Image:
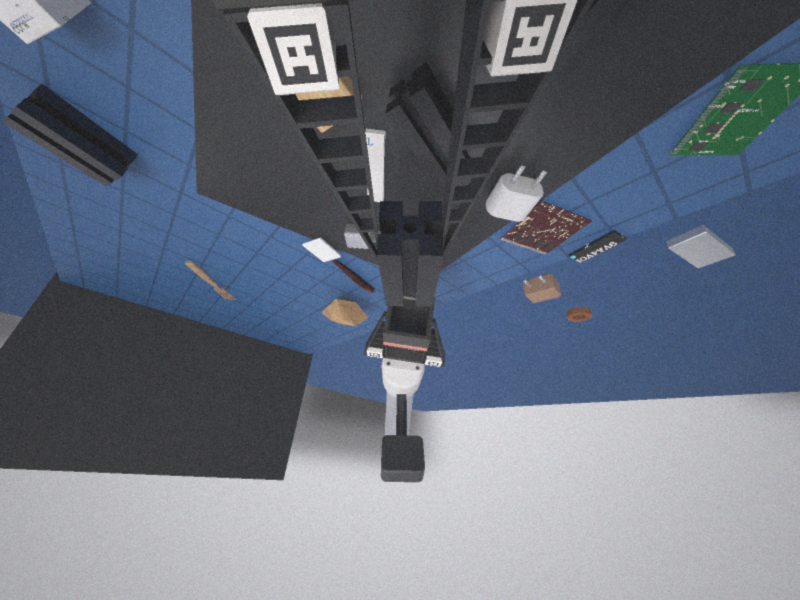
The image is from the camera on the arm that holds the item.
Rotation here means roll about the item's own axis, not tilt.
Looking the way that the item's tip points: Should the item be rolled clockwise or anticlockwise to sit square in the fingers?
anticlockwise
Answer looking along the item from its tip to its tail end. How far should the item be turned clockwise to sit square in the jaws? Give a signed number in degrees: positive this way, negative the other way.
8
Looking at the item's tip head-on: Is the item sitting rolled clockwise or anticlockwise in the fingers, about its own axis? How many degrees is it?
8° anticlockwise
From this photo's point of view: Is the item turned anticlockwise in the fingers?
no
